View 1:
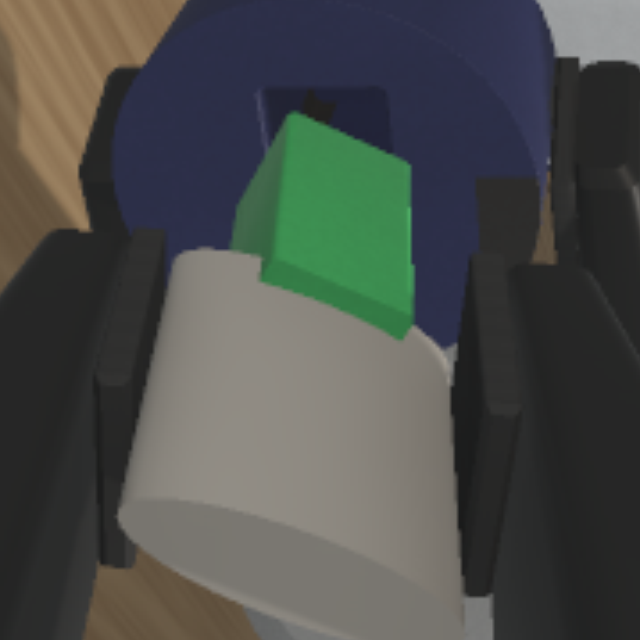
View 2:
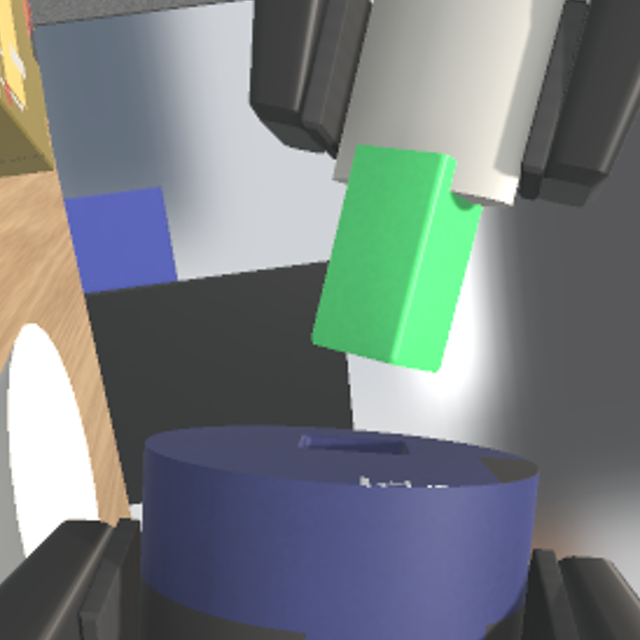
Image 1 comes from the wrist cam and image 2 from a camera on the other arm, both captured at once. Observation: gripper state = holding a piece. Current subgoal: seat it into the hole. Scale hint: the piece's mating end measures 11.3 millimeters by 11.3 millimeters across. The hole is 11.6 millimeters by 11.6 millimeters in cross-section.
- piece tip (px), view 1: (322, 184)
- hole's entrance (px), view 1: (327, 144)
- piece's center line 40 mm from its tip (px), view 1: (297, 536)
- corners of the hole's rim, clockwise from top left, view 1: (257, 88), (383, 88), (395, 198), (274, 196)
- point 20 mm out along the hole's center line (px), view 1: (276, 272)
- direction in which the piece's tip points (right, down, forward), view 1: [0.07, -0.51, 0.85]
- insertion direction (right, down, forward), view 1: [0.23, -0.52, 0.82]
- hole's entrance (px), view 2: (353, 444)
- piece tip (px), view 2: (375, 358)
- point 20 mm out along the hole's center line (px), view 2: (367, 261)
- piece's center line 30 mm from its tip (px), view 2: (444, 81)
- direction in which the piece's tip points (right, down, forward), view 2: [-0.23, 0.96, 0.18]
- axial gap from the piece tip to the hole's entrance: 10 mm
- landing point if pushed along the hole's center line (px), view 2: (368, 443)
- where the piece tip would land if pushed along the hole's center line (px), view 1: (343, 128)
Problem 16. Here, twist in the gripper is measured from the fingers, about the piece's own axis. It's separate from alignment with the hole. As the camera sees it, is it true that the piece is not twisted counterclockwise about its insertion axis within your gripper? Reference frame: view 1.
Yes
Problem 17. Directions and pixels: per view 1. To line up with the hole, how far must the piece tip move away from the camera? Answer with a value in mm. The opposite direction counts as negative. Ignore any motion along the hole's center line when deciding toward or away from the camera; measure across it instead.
+2
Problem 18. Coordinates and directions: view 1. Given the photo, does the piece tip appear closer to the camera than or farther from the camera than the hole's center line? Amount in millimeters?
closer, 2 mm
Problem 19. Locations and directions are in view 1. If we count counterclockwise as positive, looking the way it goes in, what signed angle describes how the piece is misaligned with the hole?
-33°
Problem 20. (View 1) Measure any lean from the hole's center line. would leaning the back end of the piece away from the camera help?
yes
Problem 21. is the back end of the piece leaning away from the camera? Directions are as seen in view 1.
no
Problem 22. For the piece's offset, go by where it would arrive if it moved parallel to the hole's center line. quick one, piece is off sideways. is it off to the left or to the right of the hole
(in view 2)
to the right
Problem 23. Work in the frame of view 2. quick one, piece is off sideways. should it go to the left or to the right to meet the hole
to the left
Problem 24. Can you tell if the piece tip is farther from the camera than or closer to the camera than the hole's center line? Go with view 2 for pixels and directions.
farther
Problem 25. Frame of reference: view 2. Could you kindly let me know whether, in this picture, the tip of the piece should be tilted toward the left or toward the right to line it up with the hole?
The tip should be tilted toward the right.
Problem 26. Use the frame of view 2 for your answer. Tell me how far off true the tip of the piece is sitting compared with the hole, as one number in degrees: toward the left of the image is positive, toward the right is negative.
10°
